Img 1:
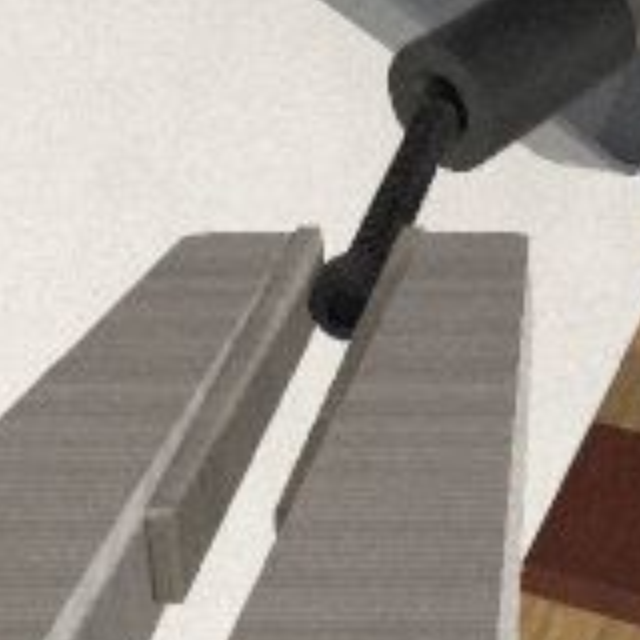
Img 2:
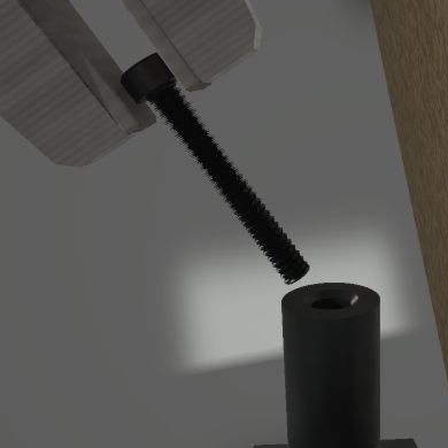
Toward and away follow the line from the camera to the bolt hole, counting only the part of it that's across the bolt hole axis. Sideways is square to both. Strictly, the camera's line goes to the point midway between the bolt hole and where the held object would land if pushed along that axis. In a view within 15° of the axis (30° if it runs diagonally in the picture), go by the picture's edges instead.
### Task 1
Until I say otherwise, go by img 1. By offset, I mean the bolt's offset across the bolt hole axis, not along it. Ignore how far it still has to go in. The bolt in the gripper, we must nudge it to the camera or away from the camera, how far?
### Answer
Away from the camera, 3.5 mm.

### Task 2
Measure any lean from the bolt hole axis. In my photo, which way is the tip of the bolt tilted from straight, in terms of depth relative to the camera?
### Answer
Away from the camera

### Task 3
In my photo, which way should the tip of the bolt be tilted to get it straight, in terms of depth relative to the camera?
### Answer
Toward the camera

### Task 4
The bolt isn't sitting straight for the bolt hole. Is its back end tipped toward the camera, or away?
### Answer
Toward

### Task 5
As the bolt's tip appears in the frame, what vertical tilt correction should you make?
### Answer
Tip tilted down

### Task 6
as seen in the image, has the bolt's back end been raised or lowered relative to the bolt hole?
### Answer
it's been lowered.

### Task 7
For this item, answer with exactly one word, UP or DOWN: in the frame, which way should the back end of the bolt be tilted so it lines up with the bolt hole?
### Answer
UP
